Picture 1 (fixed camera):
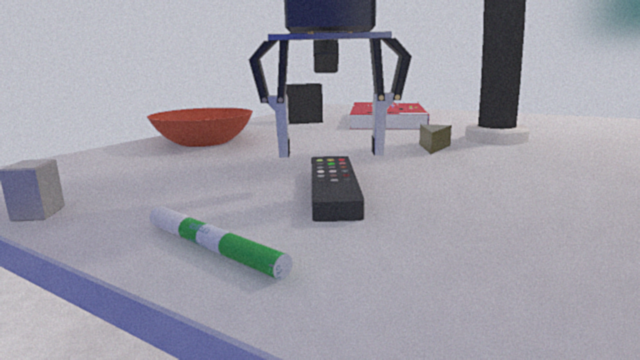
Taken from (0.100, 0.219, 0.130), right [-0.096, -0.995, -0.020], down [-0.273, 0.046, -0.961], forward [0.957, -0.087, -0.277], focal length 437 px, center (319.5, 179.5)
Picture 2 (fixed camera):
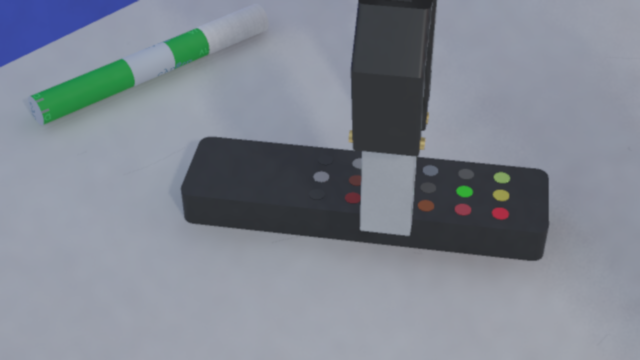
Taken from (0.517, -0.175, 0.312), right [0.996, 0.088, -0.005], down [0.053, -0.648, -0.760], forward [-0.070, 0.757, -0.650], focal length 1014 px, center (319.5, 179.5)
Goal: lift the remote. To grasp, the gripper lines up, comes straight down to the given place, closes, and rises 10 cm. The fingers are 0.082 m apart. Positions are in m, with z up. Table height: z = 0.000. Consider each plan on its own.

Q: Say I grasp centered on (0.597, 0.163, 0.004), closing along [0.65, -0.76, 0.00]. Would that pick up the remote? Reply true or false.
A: false

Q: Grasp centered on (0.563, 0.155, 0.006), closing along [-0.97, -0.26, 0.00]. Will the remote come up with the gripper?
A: No

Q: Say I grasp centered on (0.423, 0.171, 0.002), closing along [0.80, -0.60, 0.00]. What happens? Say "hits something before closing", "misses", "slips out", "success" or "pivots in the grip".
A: hits something before closing

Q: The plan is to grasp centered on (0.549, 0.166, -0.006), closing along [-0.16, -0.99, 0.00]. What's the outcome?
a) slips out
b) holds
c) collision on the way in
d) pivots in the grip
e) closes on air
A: c

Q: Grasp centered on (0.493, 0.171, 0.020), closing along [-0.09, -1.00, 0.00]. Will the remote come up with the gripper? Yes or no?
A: No
